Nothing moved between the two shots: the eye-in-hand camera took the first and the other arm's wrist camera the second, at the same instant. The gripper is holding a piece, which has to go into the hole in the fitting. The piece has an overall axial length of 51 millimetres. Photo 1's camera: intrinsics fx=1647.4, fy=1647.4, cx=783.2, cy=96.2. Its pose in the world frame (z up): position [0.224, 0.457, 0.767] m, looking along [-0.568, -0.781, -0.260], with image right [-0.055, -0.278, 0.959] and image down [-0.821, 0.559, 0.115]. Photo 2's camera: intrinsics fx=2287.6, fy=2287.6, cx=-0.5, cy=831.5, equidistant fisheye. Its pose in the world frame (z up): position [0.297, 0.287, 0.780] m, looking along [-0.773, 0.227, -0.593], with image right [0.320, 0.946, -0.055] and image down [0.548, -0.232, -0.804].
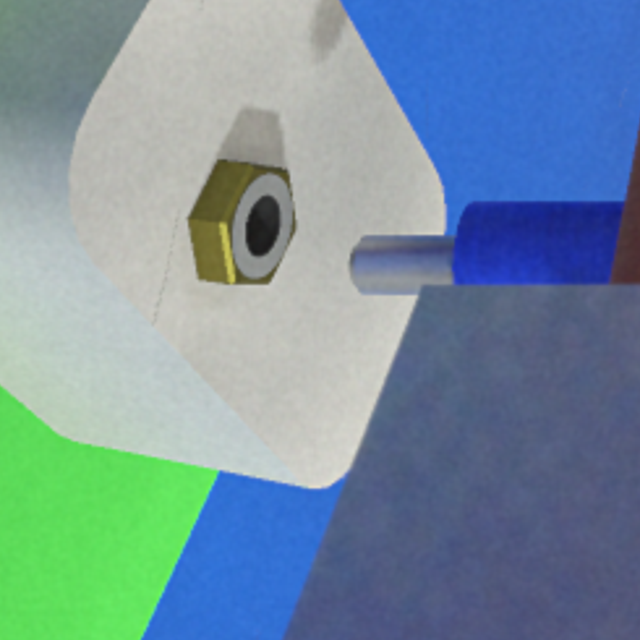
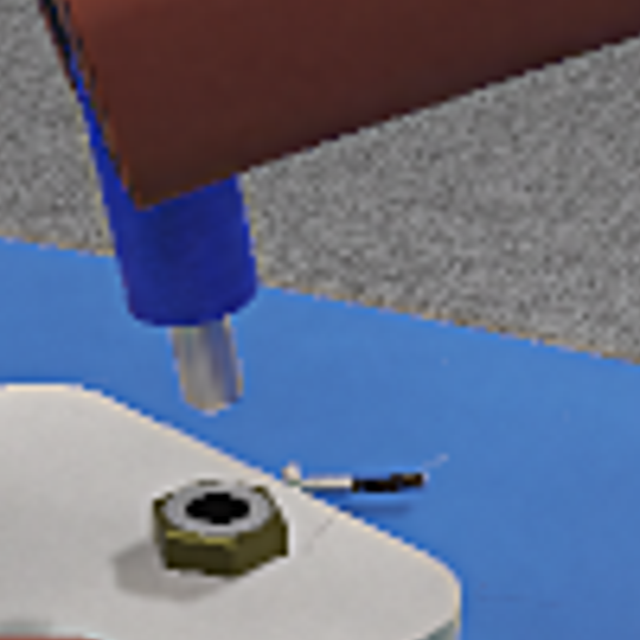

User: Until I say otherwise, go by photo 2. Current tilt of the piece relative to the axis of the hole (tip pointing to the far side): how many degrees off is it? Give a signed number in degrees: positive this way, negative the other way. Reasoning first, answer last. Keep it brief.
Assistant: Tip at (215, 400)
10 mm back along its center line: (195, 303)
If it were straight, that would be at (213, 297)
The difference has a component of 4.3 px to the near side
At about 4.52 px/mm, that's 4.3 / 4.52 = 1.0 mm
Its rear end leans asin(1.0 / 10) = 6° that way, so its tip points to the far side
=> 6
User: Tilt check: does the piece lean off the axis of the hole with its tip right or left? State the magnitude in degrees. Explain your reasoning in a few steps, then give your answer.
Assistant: Tip at (215, 400)
10 mm back along its center line: (195, 303)
If it were straight, that would be at (213, 297)
The difference has a component of 18.6 px left
At about 11.56 px/mm, that's 18.6 / 11.56 = 1.6 mm
Its rear end leans asin(1.6 / 10) = 9° that way, so its tip points right
=> Right, 9°
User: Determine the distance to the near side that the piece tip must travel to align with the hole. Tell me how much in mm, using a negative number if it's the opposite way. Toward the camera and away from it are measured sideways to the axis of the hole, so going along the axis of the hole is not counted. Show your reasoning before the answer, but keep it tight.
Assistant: Photo 2: tip at (215, 400), hole at (218, 508)
Photo 1: tip at (357, 265), hole at (263, 226)
Let g be the gap along the axis, d the offset away from photo 2's camera, and s the offset to the right in photo 2
s ≈ -0.2 mm
In photo 2 it looks 9.7 mm out along the axis: 0.88 g + 0.48 d = 9.7
In photo 1 it looks 2.2 mm across the axis (down is positive): 0.94 d + 0.35 s = 2.2
Solving: g = 9.7 mm, d = 2.4 mm
=> 2.4
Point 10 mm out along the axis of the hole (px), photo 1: (359, 240)
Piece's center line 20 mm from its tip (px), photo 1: (569, 265)
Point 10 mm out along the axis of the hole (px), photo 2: (217, 409)
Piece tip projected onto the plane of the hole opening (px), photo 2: (215, 496)
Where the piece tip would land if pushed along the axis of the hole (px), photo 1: (264, 250)
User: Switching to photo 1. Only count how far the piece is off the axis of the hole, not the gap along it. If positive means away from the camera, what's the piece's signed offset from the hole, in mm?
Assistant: +1.0 mm
